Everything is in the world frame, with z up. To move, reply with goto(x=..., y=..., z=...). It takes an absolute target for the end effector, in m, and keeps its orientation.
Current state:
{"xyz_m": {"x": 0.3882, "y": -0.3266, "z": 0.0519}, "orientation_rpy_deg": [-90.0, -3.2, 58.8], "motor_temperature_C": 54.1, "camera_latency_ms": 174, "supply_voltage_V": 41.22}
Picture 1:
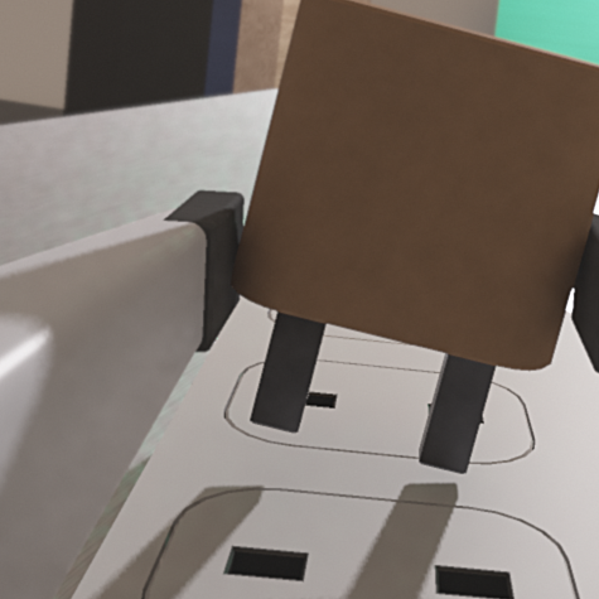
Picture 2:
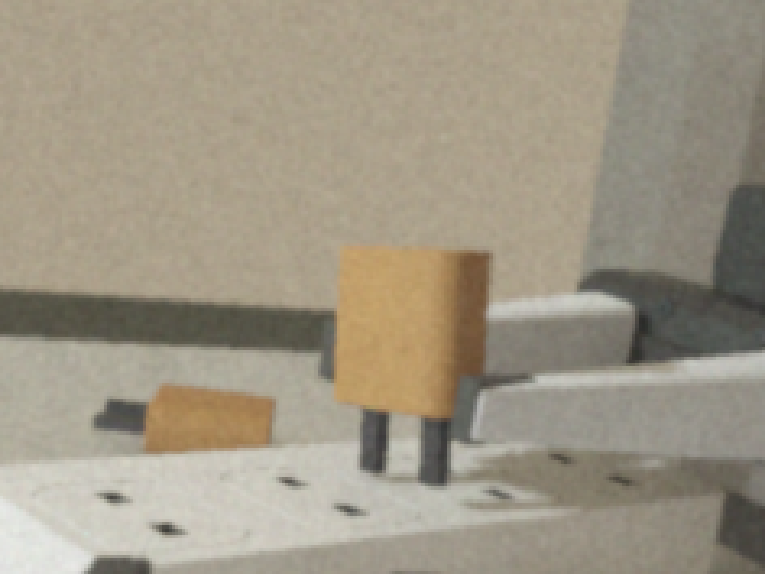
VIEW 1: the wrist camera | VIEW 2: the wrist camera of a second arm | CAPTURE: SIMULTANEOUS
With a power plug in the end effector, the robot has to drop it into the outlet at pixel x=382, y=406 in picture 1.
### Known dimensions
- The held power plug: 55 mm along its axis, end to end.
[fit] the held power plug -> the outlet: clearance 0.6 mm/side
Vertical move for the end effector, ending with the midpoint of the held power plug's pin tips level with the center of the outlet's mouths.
goto(x=0.3882, y=-0.3266, z=0.0487)

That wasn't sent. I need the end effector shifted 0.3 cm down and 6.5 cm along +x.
goto(x=0.4532, y=-0.3266, z=0.0489)

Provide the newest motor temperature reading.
54.1 C
